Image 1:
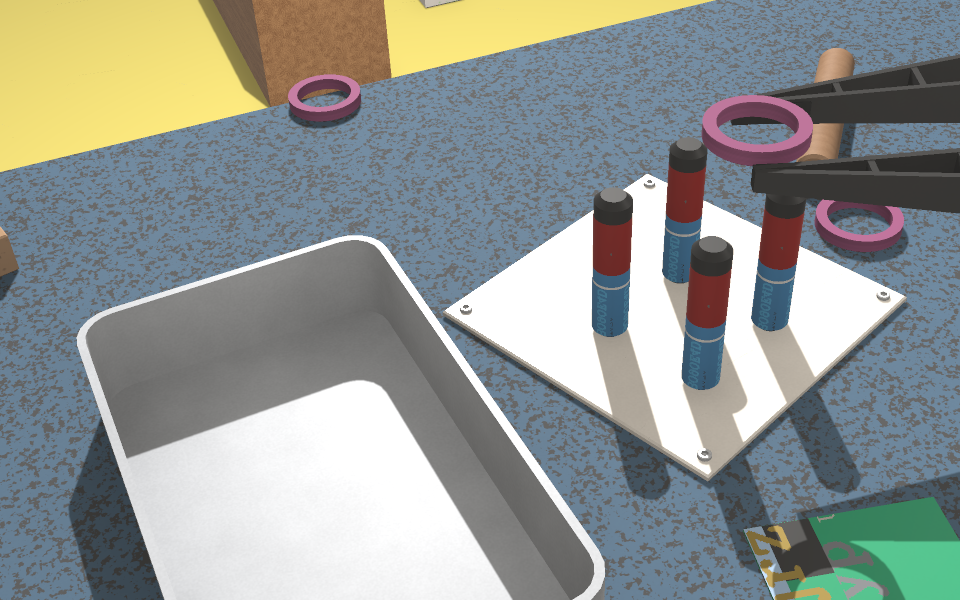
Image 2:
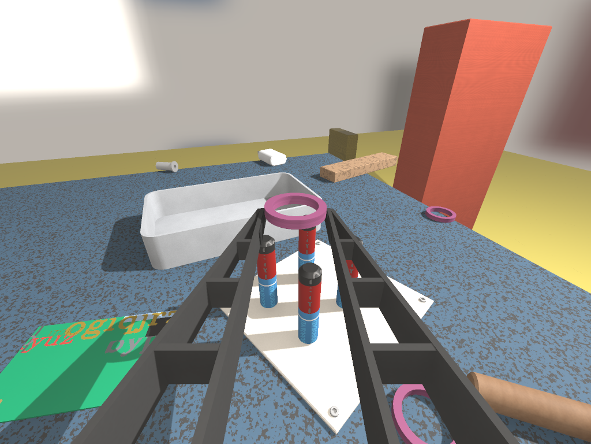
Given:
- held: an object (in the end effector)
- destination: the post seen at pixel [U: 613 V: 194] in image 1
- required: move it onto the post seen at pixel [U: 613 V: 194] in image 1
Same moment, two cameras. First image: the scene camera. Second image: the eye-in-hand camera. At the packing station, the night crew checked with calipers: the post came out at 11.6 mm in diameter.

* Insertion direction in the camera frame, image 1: [0.04, 0.77, 0.64]
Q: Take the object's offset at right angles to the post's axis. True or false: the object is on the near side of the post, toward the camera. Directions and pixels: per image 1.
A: True
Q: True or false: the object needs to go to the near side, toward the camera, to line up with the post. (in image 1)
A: False
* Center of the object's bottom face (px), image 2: (295, 214)
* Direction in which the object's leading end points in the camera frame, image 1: [0.05, 0.77, 0.63]
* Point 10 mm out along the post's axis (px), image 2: (307, 203)
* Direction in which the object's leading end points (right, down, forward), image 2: [-0.01, 0.87, 0.50]
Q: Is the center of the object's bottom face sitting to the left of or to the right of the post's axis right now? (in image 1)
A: Right
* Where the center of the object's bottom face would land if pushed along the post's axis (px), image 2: (295, 251)
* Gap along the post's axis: 0.023 m
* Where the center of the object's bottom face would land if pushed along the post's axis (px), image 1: (748, 204)
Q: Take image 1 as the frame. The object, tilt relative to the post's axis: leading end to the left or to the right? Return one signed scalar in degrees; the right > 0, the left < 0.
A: 0
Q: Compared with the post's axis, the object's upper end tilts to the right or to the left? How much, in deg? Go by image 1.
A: 0°
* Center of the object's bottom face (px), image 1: (755, 137)
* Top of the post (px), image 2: (307, 217)
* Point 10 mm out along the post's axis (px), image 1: (614, 166)
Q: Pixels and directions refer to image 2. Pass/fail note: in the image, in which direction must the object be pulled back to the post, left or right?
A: Right
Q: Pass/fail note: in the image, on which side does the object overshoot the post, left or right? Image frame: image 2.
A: Left
